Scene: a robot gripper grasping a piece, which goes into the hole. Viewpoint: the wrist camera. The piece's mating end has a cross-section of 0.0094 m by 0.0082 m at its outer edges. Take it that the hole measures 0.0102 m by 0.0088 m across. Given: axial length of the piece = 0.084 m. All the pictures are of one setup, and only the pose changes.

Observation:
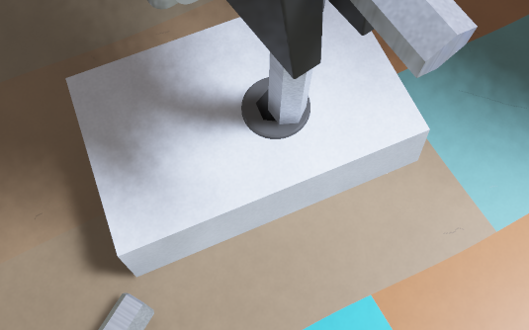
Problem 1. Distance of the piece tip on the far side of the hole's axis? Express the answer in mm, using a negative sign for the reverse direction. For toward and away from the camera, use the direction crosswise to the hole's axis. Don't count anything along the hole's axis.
-1.9
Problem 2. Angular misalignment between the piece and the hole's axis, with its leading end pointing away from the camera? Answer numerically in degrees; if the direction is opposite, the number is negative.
7.2
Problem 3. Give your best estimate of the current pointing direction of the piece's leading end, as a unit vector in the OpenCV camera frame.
[-0.04, 0.39, 0.92]

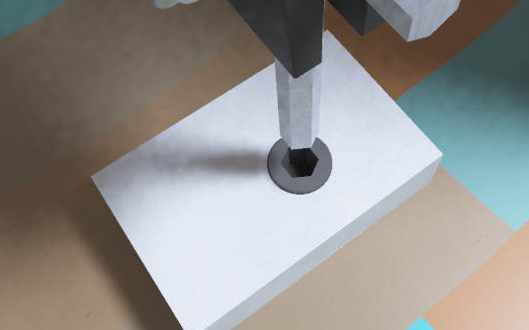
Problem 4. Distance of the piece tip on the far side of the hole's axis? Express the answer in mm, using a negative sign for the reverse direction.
0.0
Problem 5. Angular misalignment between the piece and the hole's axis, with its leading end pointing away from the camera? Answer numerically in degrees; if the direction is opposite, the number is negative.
0.0
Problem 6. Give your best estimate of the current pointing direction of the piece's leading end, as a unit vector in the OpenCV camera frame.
[0.02, 0.50, 0.87]

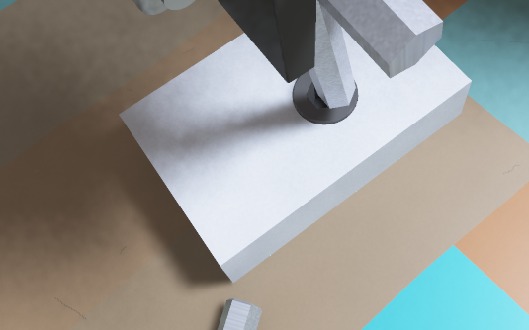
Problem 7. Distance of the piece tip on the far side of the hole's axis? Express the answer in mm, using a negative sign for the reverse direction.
-4.3
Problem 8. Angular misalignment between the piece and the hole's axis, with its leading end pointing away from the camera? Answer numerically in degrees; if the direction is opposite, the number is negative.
9.0
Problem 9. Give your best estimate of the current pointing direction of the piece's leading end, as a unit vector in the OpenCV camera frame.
[0.17, 0.32, 0.93]

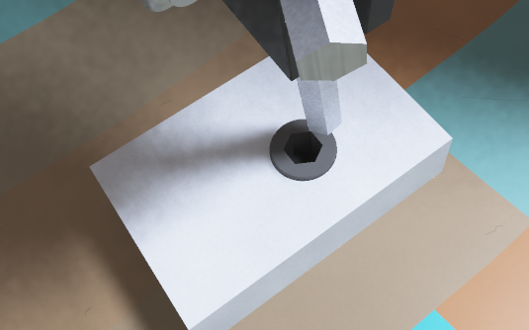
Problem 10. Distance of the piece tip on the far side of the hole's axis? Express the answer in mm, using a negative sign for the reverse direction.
2.3
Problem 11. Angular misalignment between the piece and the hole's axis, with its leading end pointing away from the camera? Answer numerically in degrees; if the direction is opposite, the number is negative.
6.7
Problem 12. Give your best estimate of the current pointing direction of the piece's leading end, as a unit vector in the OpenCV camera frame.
[0.12, 0.44, 0.89]

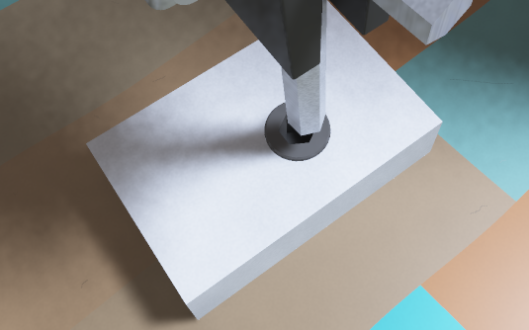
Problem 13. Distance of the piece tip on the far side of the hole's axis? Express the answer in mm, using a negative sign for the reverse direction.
-2.8
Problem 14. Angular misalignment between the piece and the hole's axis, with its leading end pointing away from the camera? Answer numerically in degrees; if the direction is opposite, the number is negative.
4.0
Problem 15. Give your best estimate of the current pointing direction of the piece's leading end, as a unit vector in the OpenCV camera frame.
[0.05, 0.44, 0.90]

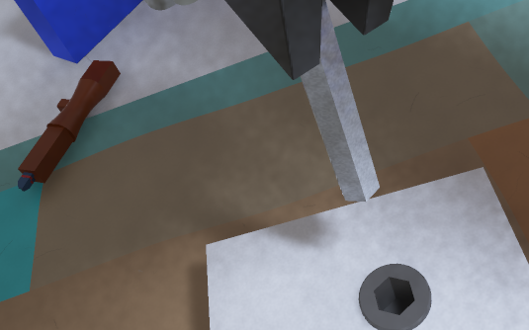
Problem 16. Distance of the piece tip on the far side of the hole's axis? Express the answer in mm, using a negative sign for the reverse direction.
12.7
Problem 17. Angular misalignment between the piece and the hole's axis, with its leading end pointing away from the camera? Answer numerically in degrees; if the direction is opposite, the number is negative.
-1.8
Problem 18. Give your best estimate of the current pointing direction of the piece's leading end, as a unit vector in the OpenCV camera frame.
[0.27, 0.71, 0.65]

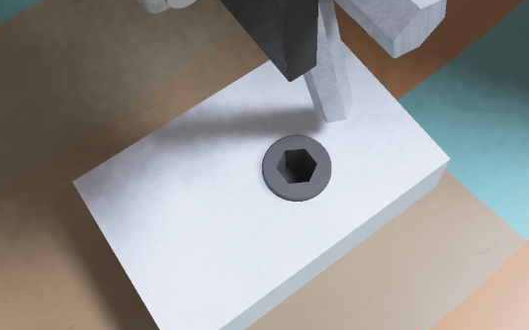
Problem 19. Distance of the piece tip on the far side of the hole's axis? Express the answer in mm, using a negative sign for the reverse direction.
13.2
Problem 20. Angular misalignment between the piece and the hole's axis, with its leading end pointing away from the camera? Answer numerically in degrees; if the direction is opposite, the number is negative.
7.0
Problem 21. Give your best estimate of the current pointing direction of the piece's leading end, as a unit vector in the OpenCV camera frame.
[0.16, 0.39, 0.91]

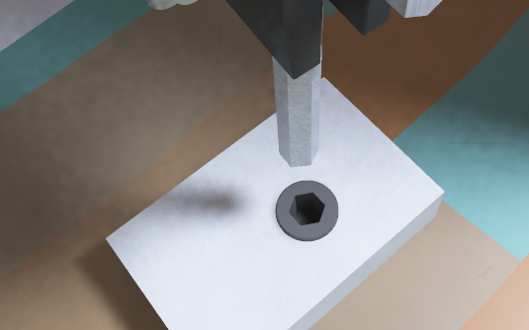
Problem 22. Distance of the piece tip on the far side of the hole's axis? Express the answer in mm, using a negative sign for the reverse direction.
3.1
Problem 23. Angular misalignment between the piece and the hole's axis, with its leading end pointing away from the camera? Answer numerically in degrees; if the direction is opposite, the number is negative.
-2.7
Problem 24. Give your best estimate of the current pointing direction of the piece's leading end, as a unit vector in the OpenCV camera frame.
[0.02, 0.57, 0.82]
